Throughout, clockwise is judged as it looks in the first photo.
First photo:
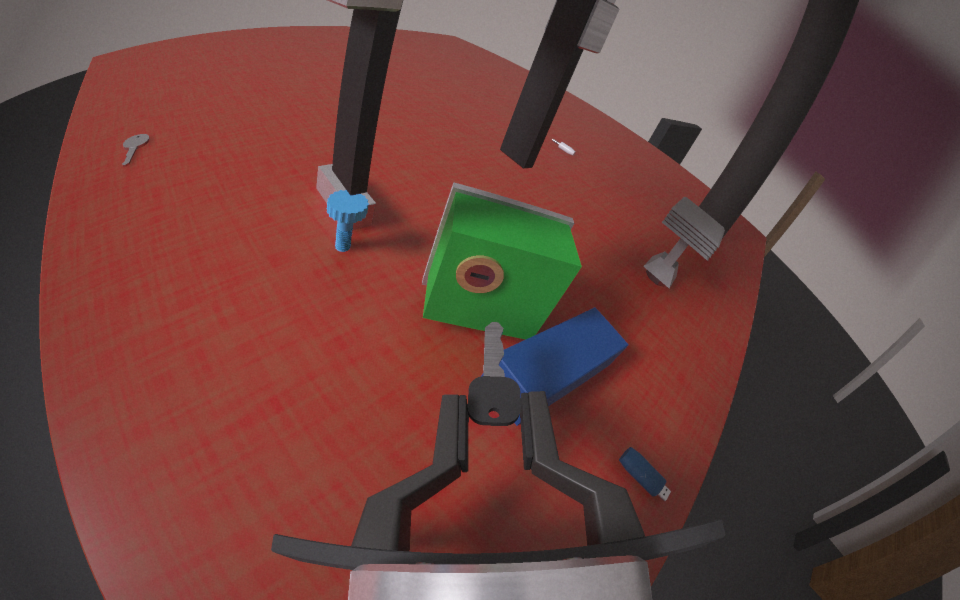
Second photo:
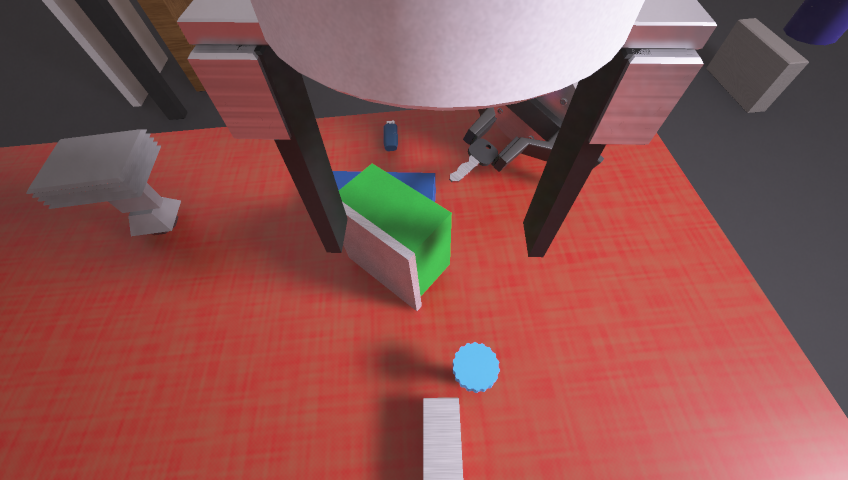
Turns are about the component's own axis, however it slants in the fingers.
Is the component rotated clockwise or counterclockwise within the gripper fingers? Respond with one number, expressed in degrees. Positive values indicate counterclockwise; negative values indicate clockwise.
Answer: -5
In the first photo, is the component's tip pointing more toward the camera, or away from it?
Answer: Away
